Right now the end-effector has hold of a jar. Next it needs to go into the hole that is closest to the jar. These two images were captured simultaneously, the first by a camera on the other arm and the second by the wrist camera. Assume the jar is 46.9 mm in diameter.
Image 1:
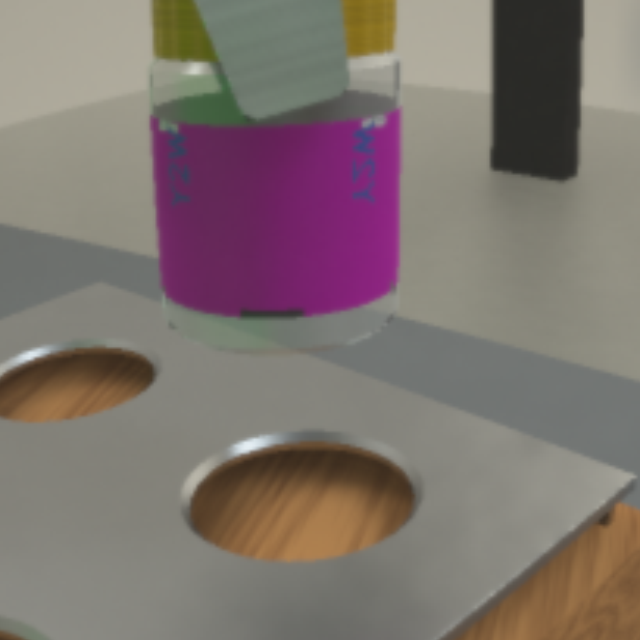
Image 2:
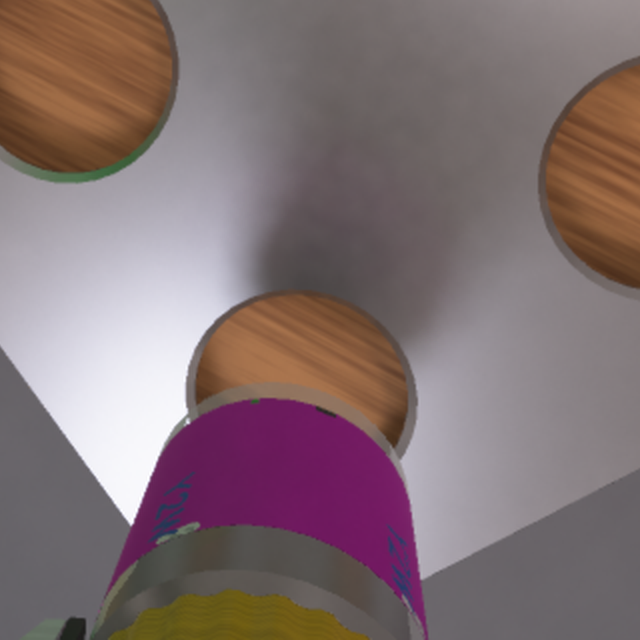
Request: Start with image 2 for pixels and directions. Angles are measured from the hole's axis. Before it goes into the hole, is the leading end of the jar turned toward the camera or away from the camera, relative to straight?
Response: toward

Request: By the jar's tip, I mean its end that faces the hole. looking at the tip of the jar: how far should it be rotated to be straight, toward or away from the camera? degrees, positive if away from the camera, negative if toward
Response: +2°

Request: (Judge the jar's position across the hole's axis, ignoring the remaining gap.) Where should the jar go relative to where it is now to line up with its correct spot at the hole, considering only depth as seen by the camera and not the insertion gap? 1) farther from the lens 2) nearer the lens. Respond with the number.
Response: 1
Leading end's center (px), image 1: (280, 314)
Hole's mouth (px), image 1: (301, 489)
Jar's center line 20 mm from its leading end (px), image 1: (277, 218)
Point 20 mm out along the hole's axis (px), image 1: (295, 409)
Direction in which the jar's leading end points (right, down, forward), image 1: [-0.01, 0.87, 0.50]
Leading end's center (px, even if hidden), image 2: (279, 494)
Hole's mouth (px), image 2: (298, 400)
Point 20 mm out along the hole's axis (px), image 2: (292, 443)
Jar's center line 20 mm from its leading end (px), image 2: (271, 566)
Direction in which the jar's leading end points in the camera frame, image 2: [0.14, -0.21, 0.97]
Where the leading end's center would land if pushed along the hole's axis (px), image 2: (295, 393)
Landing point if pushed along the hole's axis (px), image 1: (293, 492)

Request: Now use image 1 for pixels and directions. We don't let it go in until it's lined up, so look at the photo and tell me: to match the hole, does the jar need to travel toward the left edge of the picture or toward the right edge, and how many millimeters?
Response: Toward the right edge, 1.7 mm

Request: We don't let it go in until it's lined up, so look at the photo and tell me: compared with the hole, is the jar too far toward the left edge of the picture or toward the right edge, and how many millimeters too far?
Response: Toward the left edge, 1.7 mm
